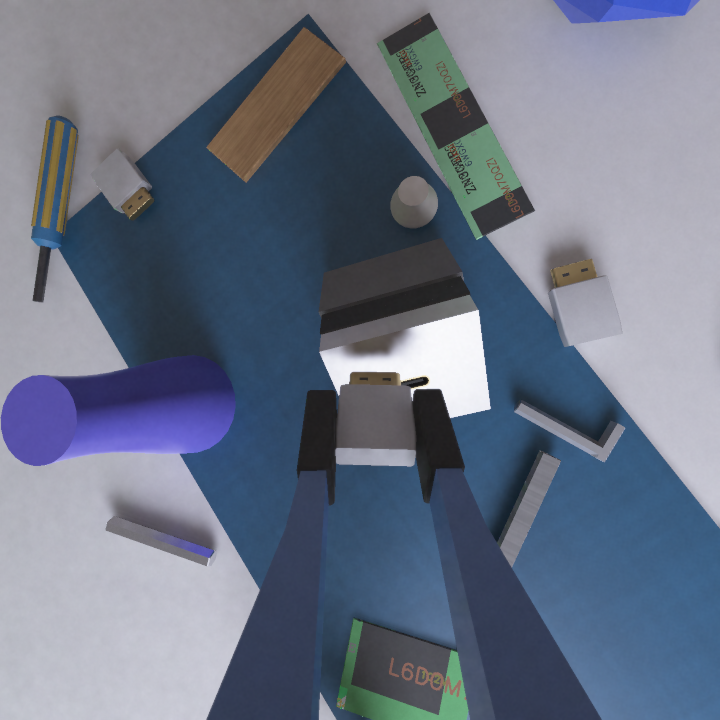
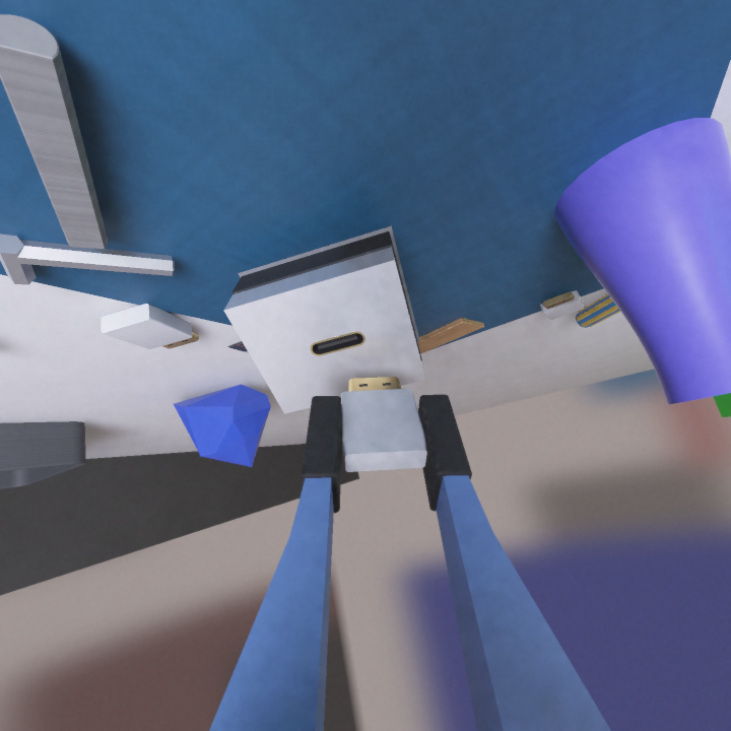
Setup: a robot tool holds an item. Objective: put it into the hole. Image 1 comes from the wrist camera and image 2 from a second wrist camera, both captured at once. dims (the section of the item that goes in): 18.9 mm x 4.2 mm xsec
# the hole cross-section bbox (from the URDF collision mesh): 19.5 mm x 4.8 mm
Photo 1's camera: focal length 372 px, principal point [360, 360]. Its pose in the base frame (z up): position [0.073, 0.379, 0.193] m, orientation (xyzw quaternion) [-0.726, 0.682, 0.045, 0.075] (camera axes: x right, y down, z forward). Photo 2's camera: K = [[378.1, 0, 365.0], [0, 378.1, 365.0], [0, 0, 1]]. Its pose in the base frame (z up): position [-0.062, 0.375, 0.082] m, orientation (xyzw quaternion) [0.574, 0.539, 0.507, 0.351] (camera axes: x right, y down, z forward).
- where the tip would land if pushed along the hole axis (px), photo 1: [373, 363]
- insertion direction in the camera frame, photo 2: [-0.02, -0.59, 0.81]
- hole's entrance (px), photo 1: [405, 385]
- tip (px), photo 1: [375, 375]
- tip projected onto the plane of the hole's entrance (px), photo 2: [372, 368]
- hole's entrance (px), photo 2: [337, 343]

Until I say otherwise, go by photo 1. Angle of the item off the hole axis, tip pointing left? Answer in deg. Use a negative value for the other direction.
-3

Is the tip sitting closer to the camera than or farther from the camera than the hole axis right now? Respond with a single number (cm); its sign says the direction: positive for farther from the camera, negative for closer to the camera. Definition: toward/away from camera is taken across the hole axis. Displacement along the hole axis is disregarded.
-1.35

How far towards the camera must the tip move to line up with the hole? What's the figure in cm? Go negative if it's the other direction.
-1.35
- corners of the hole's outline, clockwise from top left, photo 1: [380, 386], [427, 375], [429, 384], [383, 394]
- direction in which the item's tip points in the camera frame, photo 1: [0.03, -0.61, 0.79]
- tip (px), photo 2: [373, 381]
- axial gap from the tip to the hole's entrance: 0.78 cm
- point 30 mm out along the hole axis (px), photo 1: [415, 441]
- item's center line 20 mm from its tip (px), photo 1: [375, 414]
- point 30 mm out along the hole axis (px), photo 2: [333, 398]

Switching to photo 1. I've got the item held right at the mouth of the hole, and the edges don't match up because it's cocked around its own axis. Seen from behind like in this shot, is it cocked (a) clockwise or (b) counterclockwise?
a
